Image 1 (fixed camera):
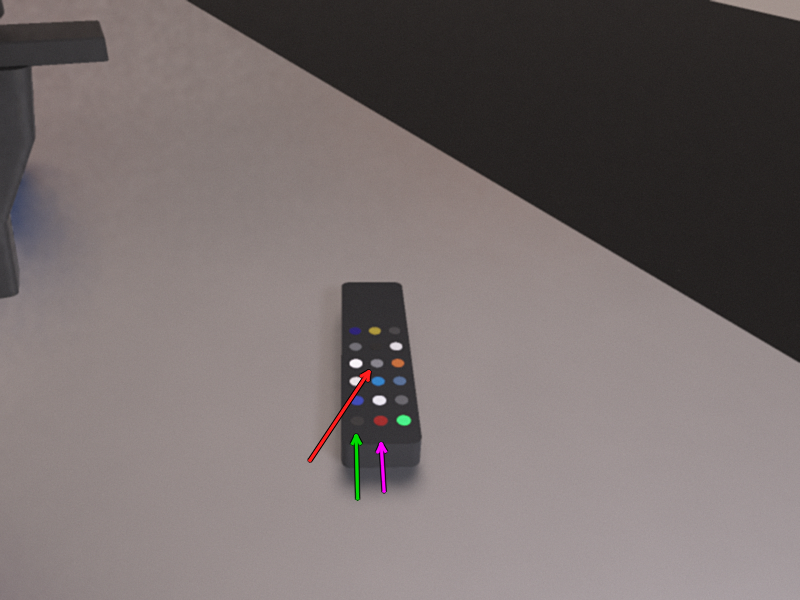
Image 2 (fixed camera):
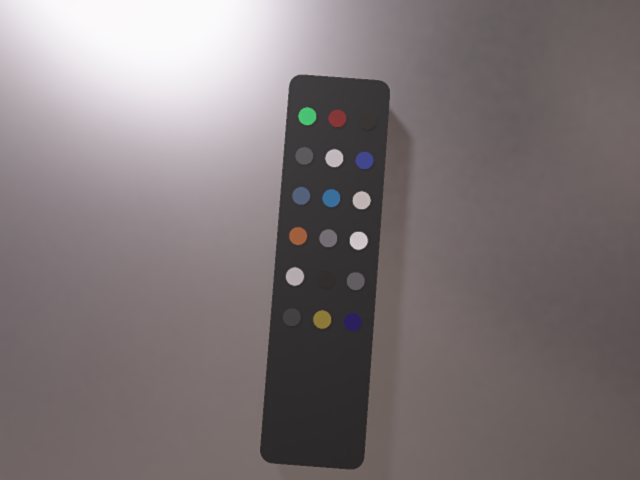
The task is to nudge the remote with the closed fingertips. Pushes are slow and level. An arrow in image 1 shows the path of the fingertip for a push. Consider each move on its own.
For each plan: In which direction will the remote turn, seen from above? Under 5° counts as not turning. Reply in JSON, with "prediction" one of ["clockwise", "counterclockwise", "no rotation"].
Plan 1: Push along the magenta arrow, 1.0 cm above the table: {"prediction": "no rotation"}
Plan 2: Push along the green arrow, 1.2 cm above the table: {"prediction": "no rotation"}
